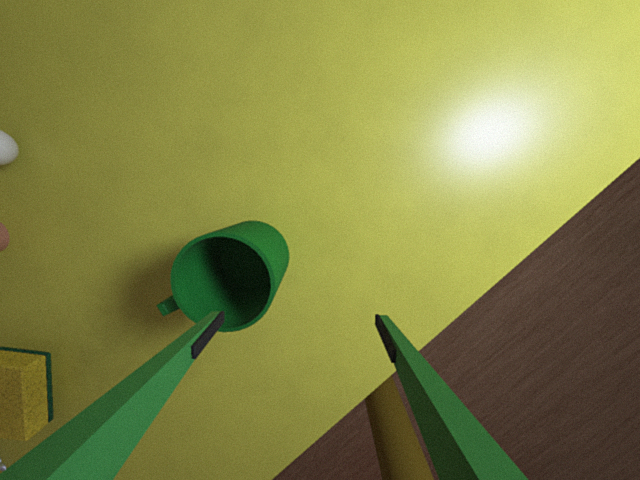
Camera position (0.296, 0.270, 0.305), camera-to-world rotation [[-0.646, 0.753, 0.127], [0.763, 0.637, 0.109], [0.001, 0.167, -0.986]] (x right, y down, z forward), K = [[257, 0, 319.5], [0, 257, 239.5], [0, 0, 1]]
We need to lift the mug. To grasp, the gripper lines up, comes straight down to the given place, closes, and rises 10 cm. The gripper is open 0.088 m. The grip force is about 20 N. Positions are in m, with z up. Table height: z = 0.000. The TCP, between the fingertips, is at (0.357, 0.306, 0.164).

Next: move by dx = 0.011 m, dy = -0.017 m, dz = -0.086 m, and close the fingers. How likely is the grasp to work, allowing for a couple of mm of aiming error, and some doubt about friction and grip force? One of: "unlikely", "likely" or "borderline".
likely

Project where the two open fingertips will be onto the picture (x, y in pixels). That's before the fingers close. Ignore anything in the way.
(236, 269) and (333, 271)

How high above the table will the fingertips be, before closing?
0.078 m
